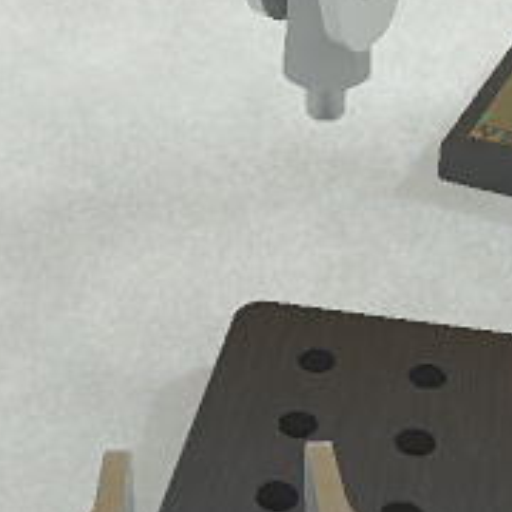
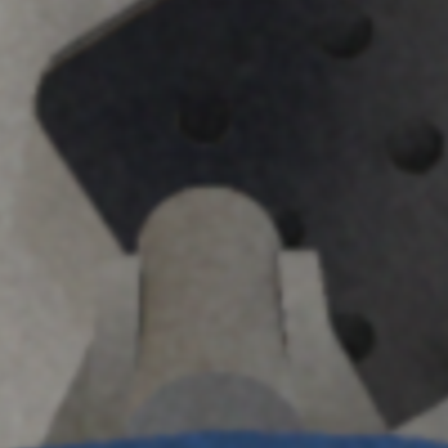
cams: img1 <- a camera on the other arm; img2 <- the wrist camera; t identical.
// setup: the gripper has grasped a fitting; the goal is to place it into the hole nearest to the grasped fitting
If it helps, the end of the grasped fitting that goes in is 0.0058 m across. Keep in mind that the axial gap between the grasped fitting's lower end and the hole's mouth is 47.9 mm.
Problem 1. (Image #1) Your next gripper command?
It's lined up and straight, so guide it straight in.
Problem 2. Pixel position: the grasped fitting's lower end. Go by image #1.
[325, 112]
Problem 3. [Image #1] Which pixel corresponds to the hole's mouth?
[316, 359]
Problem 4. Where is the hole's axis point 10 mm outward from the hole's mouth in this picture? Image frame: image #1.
[318, 314]
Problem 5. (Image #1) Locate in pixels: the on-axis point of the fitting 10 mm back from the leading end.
[327, 48]
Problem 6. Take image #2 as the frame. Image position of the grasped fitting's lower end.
[208, 234]
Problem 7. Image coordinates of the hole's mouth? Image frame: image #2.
[204, 118]
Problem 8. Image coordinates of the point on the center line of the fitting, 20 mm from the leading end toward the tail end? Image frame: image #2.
[210, 304]
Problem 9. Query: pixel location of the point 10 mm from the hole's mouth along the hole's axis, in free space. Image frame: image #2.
[205, 138]
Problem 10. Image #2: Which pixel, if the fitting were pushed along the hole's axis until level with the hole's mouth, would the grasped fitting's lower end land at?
[204, 118]
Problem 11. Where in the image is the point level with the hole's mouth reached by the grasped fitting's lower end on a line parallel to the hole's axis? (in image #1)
[316, 359]
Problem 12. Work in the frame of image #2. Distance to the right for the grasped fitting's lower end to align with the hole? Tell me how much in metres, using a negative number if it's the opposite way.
0.0000
